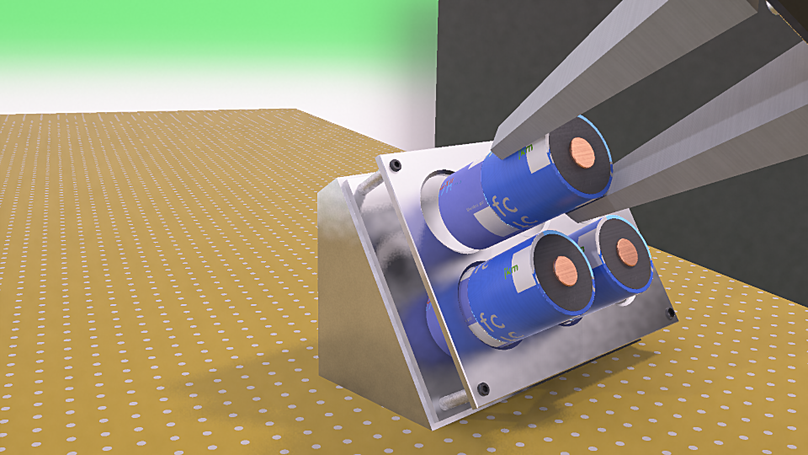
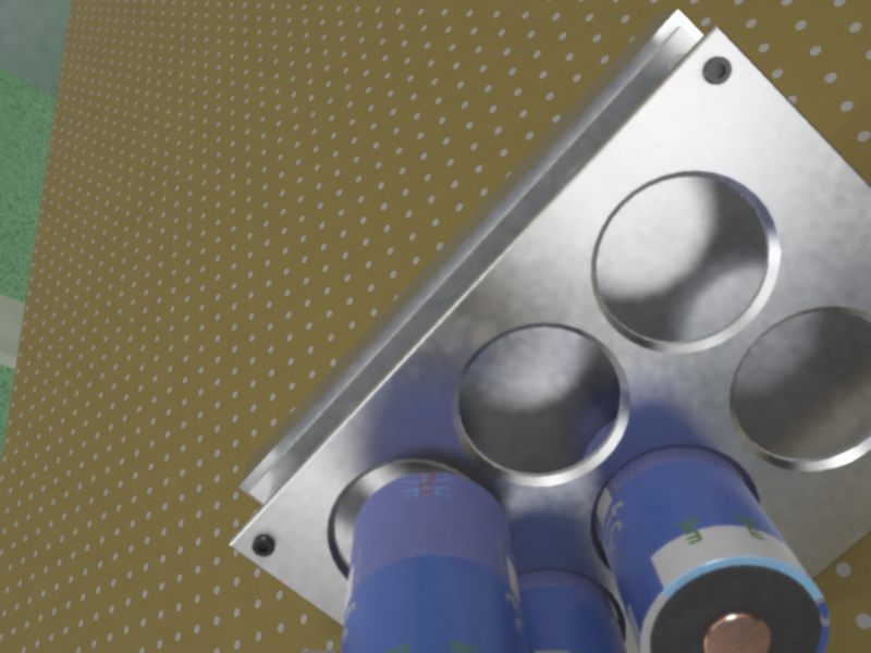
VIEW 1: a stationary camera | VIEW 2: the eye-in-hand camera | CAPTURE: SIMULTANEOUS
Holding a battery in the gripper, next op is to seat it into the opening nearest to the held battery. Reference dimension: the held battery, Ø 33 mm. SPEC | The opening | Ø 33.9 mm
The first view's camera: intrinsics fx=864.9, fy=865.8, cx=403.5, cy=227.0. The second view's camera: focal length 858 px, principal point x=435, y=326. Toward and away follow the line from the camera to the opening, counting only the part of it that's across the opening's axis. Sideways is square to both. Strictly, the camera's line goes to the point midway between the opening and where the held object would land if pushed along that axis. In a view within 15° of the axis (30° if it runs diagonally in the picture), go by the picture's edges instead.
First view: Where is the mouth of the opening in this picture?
x=456, y=211

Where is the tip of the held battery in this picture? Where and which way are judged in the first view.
x=470, y=210

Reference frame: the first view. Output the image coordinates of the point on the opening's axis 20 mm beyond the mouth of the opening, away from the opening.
x=489, y=190

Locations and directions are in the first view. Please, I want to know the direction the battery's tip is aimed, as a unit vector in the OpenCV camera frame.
[-0.57, 0.31, 0.76]

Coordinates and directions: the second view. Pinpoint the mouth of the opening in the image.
x=411, y=534

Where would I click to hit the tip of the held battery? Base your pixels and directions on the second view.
x=431, y=536

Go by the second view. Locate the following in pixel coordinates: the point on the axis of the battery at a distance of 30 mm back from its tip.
x=433, y=640

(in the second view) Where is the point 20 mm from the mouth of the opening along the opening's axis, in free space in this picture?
x=410, y=591

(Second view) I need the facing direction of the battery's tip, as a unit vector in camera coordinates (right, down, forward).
[-0.02, -0.40, 0.92]

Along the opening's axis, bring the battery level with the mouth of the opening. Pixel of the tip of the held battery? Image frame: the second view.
x=431, y=527

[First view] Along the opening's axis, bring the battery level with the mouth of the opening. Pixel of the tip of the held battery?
x=464, y=214

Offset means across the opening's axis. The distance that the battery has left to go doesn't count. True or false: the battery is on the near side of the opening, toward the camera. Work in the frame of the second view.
True

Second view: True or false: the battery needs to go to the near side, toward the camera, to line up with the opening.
False

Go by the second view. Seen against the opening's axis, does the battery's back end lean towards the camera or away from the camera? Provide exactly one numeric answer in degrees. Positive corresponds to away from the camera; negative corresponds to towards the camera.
+5

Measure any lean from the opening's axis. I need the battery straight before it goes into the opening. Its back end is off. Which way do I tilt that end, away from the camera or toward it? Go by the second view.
Toward the camera.

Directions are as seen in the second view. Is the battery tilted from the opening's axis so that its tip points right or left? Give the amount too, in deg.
Left, 1 degree

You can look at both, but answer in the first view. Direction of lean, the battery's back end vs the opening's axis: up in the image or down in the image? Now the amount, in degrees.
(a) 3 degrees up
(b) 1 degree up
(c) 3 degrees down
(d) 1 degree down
c

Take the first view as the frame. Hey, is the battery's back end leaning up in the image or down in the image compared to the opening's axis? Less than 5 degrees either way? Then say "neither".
neither
